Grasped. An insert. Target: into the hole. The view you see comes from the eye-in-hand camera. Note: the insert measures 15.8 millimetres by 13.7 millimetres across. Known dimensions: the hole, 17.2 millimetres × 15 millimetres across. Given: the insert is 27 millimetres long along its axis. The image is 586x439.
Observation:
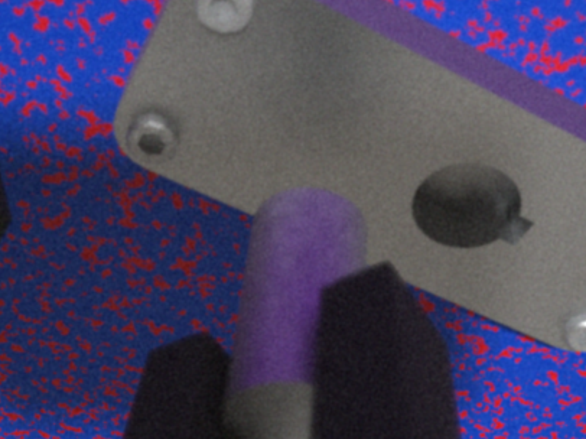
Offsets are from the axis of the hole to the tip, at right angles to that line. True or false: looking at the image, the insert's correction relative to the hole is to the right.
True
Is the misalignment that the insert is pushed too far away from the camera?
No
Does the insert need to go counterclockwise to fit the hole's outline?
Yes
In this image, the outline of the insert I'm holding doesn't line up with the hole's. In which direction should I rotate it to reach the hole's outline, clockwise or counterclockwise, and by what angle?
Counterclockwise, 32°.
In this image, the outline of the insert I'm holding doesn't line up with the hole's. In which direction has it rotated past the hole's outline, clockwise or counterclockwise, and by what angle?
Clockwise, 32°.
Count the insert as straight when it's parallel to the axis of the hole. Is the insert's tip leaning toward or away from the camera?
It's leaning toward the camera.
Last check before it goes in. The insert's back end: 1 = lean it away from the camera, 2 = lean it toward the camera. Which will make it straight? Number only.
2
